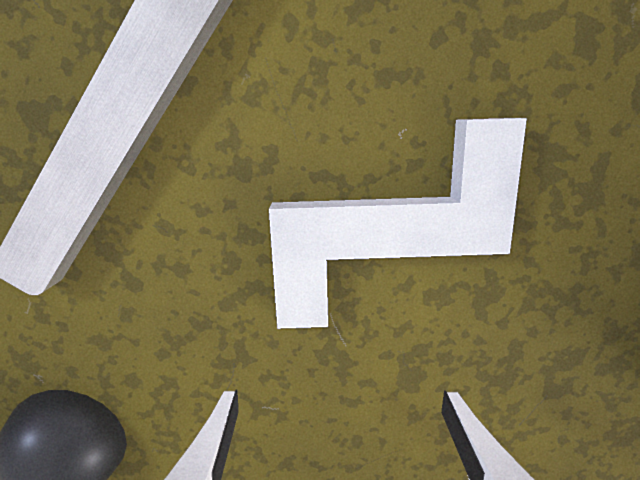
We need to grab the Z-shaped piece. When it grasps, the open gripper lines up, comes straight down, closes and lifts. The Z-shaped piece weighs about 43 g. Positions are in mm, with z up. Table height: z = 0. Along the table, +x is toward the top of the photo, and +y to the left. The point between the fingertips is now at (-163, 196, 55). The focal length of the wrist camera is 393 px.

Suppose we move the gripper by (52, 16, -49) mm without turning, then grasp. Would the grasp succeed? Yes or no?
No
